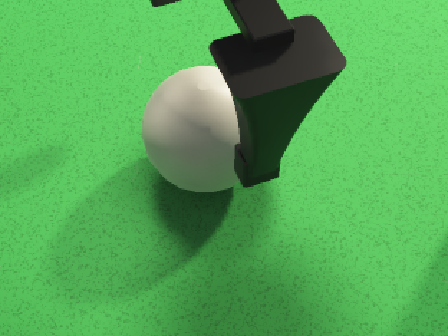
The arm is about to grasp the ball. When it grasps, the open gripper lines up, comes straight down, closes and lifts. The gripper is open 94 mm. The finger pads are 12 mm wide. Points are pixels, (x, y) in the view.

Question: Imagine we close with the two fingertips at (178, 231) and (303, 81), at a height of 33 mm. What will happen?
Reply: It slips out as the fingers close.
